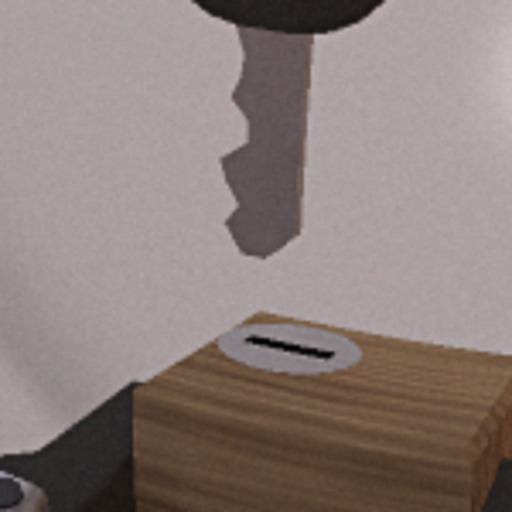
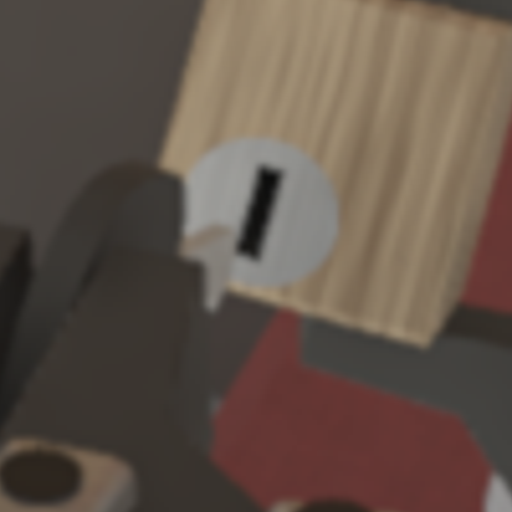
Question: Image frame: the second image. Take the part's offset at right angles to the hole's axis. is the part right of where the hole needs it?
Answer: no

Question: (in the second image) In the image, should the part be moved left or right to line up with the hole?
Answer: Right

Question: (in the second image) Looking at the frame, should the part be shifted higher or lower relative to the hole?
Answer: Higher

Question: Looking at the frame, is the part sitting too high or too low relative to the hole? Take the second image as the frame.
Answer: Too low

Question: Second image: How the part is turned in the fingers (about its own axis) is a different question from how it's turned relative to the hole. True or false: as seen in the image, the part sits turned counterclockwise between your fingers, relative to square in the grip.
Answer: False

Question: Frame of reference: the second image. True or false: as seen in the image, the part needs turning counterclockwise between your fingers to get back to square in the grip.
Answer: True
